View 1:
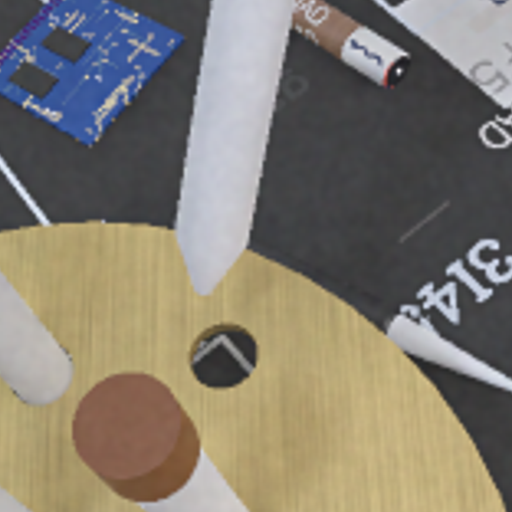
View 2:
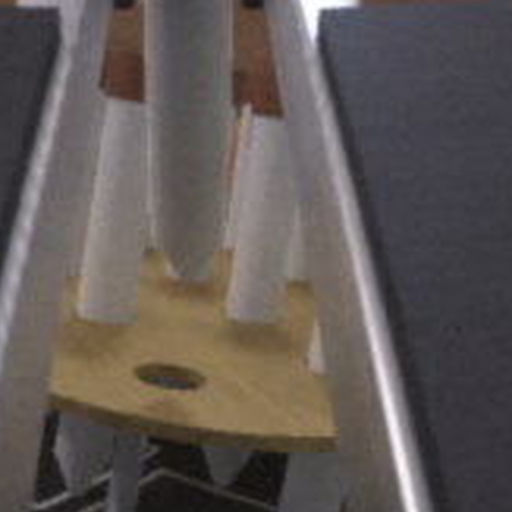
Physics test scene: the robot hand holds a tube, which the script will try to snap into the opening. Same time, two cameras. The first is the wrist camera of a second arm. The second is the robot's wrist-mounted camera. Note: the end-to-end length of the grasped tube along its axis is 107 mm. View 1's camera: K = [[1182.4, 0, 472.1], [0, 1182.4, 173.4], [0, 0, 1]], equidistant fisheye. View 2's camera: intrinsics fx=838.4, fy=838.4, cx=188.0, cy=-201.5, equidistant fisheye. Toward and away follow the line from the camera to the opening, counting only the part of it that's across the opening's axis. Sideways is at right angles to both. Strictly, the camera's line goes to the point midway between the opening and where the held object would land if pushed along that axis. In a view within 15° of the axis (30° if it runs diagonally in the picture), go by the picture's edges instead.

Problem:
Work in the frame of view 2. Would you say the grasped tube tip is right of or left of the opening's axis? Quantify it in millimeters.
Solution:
0 mm
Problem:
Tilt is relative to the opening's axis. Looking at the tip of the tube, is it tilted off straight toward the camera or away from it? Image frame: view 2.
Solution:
Away
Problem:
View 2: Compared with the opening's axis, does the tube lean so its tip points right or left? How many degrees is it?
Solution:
right, 5.8 degrees
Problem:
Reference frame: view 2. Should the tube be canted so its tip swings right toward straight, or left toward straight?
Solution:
Left
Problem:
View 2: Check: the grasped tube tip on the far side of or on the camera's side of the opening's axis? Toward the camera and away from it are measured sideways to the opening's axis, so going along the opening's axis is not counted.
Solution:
camera's side
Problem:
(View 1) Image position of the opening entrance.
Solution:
[223, 355]
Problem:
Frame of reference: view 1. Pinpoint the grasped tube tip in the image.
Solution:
[202, 289]
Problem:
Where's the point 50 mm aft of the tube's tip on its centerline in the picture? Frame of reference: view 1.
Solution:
[249, 21]
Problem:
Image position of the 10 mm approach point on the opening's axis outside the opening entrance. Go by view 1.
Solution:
[210, 333]
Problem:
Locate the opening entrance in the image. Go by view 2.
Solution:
[170, 376]
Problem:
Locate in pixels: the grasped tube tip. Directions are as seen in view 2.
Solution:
[188, 276]
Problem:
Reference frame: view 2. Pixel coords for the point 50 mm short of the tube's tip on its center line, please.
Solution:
[188, 35]
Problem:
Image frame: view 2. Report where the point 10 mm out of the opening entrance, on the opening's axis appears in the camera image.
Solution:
[179, 327]
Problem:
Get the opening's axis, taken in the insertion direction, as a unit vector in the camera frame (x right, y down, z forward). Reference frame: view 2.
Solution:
[-0.15, 0.94, -0.31]
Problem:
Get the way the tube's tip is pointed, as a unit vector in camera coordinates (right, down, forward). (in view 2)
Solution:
[0.00, 0.97, 0.25]
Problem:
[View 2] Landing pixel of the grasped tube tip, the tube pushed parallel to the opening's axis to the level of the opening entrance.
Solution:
[170, 382]
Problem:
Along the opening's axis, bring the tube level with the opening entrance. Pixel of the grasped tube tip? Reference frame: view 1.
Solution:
[229, 340]
